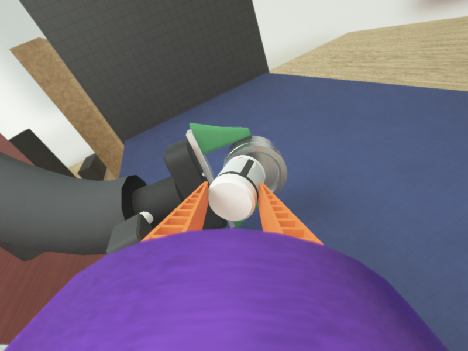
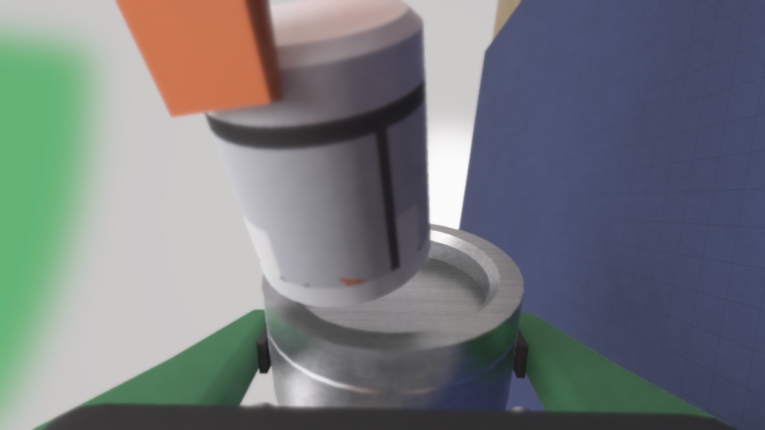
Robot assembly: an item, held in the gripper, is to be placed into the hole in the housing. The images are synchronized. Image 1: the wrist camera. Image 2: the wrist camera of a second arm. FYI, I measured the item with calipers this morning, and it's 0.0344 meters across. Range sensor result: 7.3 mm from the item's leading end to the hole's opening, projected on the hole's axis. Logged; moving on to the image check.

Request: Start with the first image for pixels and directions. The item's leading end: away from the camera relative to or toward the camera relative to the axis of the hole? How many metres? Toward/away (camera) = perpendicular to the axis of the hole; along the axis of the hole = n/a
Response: 0.008 m toward
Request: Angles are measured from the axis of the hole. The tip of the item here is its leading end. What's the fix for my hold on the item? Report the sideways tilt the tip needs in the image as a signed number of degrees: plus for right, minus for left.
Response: -16°
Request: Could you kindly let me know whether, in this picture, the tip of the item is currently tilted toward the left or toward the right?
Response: The tip is tilted toward the right.
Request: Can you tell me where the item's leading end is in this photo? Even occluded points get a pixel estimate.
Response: (245, 173)
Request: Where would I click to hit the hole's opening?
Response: (254, 176)
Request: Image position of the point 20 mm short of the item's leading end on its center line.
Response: (239, 184)
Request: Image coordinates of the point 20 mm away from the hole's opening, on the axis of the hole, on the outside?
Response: (256, 187)
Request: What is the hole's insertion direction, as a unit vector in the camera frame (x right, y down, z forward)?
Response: [0.01, -0.46, 0.89]
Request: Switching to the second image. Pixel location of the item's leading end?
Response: (347, 249)
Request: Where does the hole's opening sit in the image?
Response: (391, 266)
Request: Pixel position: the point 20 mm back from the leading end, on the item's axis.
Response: (331, 165)
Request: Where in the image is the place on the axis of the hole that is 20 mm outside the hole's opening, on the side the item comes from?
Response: (392, 182)
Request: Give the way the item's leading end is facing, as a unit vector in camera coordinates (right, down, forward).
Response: [0.10, 0.80, 0.59]
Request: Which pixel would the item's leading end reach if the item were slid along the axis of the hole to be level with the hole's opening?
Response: (348, 280)
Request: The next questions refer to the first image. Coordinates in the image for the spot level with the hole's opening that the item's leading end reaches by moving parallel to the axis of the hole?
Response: (245, 169)
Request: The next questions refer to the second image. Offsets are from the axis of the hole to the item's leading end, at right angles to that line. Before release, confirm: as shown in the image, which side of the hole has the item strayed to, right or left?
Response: Left
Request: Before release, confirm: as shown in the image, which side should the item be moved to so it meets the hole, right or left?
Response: Right
